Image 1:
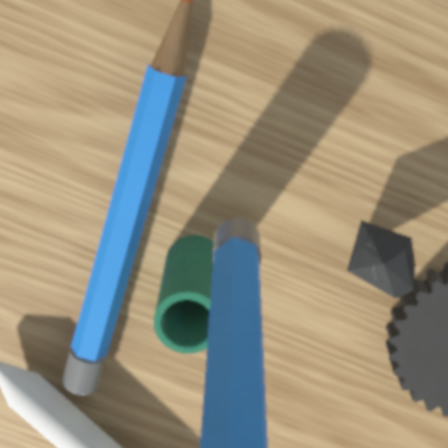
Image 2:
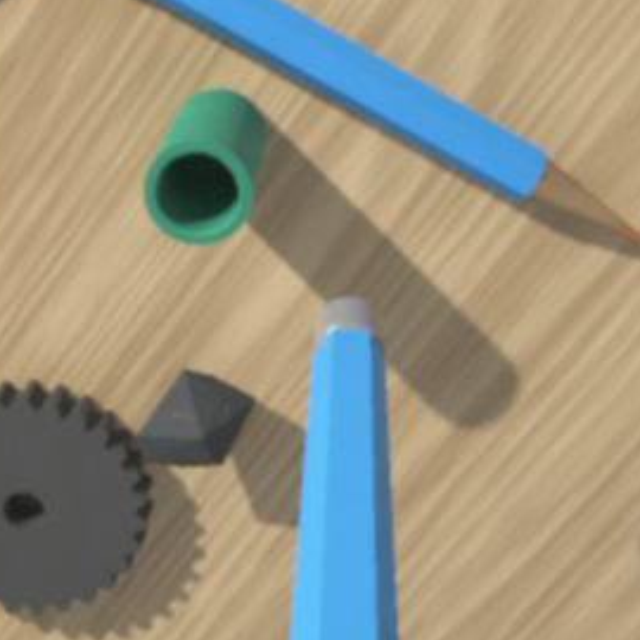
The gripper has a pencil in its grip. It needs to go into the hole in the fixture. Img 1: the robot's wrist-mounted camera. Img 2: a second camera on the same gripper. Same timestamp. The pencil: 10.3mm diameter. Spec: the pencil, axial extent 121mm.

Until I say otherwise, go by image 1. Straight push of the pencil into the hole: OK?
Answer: No. Move the pencil 10.0 mm to the left and 27.4 mm further from the camera. Then slide it straight in.
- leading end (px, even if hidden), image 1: x=237, y=237
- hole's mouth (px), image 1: x=187, y=323
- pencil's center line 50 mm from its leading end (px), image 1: x=235, y=348
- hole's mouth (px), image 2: x=197, y=193
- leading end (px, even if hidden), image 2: x=349, y=326
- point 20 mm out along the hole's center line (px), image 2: x=182, y=234
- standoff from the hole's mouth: 10.3 mm
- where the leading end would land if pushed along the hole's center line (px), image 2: x=349, y=302
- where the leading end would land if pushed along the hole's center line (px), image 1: x=237, y=221

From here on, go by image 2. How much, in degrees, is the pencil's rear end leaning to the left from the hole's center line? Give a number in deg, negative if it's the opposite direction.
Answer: 0

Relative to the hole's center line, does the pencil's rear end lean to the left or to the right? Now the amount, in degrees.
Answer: 0°
